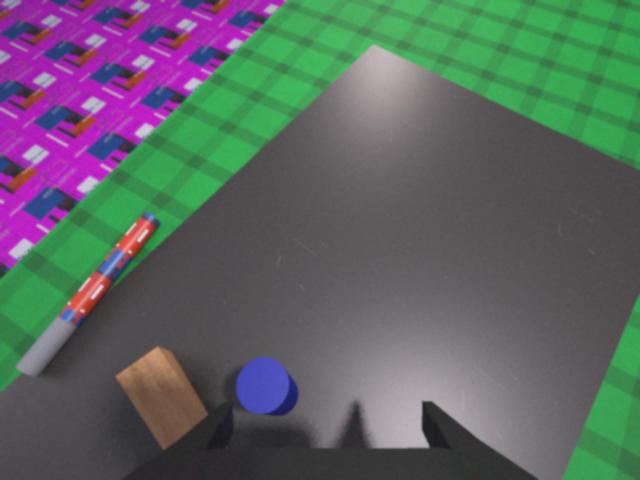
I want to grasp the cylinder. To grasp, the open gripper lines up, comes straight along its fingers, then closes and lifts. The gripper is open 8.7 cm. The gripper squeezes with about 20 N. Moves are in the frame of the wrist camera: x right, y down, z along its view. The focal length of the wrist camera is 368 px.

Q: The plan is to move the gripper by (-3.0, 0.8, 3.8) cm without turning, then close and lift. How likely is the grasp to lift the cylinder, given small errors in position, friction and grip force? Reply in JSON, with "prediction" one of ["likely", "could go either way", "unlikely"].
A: {"prediction": "likely"}

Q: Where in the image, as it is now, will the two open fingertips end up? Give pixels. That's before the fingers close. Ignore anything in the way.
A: (195, 397) and (349, 396)

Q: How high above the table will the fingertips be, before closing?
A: 5.3 cm

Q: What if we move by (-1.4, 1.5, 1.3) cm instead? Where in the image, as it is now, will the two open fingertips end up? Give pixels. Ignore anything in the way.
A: (212, 433) and (386, 432)

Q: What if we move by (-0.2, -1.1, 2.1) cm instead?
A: (239, 374) and (407, 373)

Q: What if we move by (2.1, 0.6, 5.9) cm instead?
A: (289, 380) and (429, 379)
